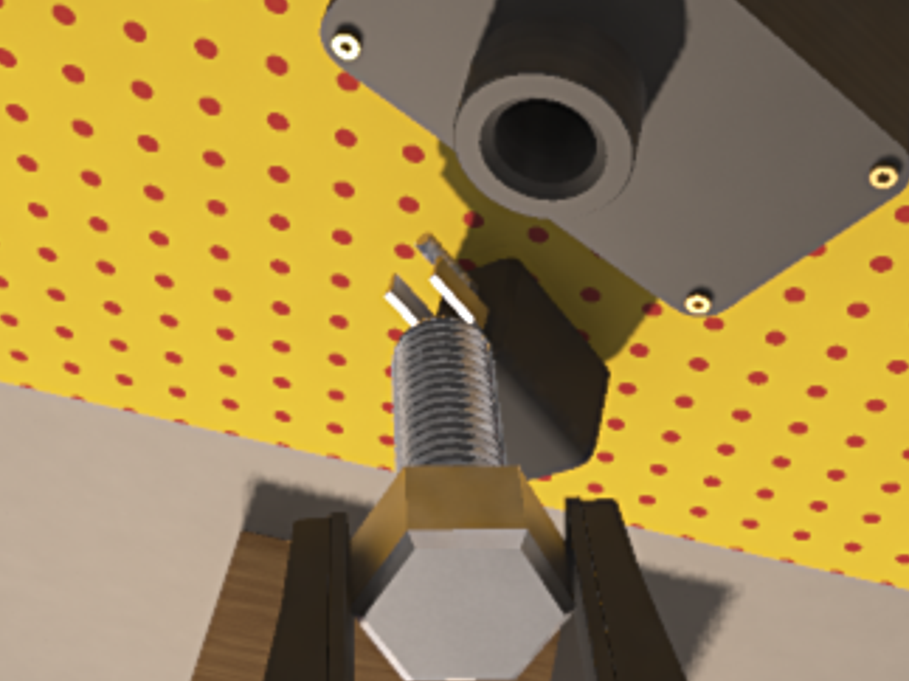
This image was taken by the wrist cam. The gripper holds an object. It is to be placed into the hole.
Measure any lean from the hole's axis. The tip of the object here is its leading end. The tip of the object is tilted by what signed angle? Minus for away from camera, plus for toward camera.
-21°

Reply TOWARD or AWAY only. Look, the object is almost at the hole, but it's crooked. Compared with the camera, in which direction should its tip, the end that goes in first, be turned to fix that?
TOWARD

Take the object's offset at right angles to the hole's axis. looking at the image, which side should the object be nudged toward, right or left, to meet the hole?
right

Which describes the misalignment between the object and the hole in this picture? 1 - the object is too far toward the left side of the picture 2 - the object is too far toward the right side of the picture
1

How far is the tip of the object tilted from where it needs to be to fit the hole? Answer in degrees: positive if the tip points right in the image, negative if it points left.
-11°

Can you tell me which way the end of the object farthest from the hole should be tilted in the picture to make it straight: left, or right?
Left

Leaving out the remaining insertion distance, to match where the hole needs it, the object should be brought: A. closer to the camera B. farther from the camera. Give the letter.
A

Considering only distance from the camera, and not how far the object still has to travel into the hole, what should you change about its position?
Move it closer to the camera
